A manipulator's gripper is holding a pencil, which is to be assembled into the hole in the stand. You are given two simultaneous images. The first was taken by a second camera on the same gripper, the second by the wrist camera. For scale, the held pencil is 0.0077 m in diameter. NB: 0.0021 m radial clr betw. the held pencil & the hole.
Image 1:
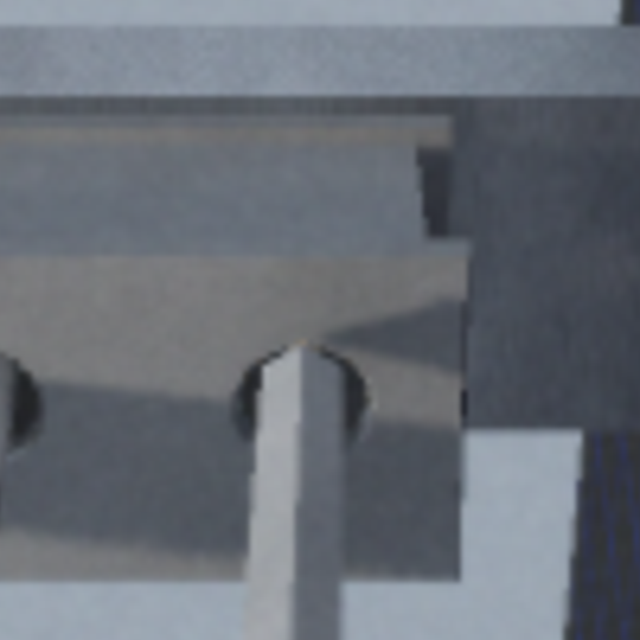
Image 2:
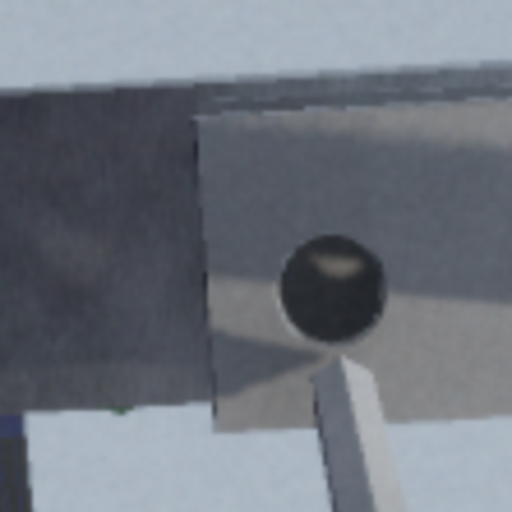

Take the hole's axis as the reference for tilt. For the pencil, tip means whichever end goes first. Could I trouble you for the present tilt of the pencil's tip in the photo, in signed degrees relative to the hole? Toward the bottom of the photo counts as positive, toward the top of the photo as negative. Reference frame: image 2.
-9°

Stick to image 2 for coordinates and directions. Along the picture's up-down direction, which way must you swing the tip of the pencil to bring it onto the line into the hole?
Downward

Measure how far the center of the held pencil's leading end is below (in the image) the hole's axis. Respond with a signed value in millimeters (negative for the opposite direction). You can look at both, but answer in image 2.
7

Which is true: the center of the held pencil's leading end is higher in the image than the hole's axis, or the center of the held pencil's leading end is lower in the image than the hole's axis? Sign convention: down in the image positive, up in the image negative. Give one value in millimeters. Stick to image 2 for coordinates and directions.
7

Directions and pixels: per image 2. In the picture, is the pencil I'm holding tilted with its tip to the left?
Yes

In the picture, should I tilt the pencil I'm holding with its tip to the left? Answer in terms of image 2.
No
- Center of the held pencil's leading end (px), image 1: [303, 345]
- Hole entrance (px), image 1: [304, 407]
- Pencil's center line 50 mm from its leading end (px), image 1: [294, 587]
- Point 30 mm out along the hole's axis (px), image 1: [310, 597]
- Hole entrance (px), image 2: [331, 291]
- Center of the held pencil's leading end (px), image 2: [335, 359]
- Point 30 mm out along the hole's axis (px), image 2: [341, 333]
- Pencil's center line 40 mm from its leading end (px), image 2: [364, 491]
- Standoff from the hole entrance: 2 mm
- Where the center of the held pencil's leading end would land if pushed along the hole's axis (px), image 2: [335, 357]
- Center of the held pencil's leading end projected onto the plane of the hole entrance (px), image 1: [303, 336]
